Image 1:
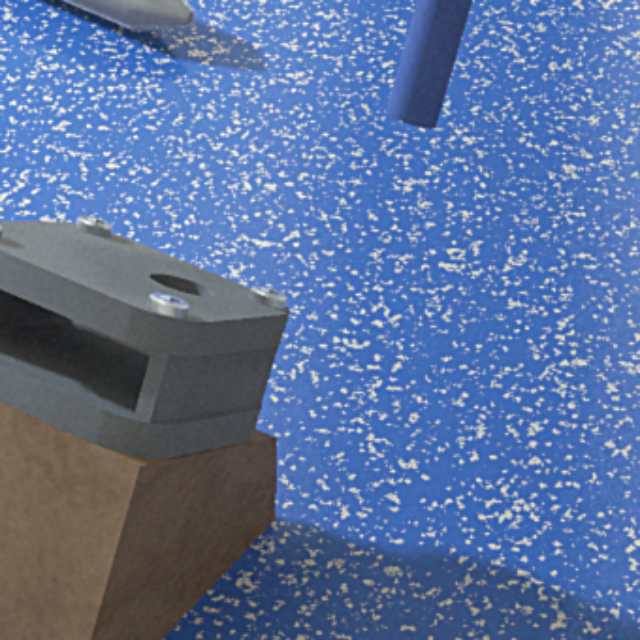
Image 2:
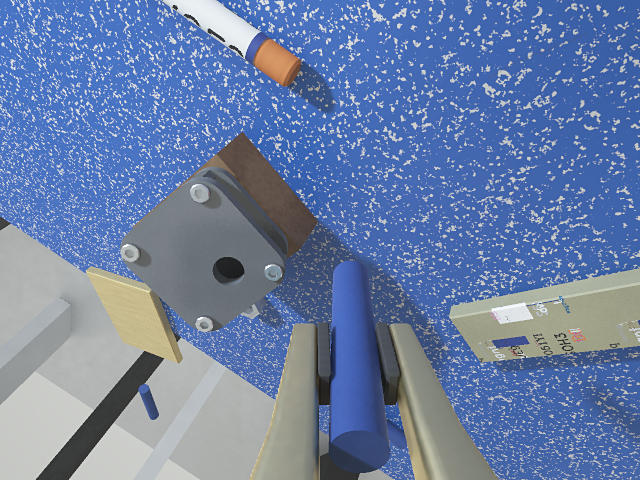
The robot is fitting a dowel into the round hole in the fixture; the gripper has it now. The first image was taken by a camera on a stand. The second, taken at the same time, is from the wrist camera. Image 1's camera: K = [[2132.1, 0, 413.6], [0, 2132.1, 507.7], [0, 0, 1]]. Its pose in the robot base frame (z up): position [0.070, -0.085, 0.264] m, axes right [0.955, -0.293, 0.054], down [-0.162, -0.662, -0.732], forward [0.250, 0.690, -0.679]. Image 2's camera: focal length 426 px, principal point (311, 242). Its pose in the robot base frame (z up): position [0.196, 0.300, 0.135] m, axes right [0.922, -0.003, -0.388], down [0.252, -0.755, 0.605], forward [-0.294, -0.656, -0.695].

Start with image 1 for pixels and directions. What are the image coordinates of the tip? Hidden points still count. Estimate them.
(410, 119)
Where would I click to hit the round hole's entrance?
(182, 284)
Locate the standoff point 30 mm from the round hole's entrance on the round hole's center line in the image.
(231, 110)
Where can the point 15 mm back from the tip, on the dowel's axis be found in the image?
(434, 37)
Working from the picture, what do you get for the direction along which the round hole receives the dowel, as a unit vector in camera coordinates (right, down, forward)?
[-0.30, 0.92, 0.26]
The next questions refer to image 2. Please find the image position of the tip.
(350, 276)
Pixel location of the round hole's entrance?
(228, 271)
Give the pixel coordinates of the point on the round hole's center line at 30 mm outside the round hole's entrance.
(209, 316)
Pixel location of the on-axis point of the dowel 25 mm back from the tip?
(353, 334)
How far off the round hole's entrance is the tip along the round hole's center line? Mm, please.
34 mm
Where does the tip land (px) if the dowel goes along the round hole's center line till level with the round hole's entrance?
(341, 232)
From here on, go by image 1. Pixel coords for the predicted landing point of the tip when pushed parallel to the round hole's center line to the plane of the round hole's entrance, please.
(354, 302)
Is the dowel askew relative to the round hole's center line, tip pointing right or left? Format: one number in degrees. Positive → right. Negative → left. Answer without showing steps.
+1
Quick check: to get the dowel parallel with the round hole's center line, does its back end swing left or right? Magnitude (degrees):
1° right
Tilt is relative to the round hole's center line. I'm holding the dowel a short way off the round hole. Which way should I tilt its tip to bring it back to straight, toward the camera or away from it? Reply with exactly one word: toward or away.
toward
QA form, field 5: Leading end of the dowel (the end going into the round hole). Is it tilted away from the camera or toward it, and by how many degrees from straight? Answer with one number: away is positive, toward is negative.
5°
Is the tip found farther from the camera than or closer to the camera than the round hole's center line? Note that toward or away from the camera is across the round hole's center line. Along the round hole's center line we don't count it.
Farther
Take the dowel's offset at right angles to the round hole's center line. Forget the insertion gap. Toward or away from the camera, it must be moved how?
Toward the camera
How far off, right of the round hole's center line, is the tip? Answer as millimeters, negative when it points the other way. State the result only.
+29
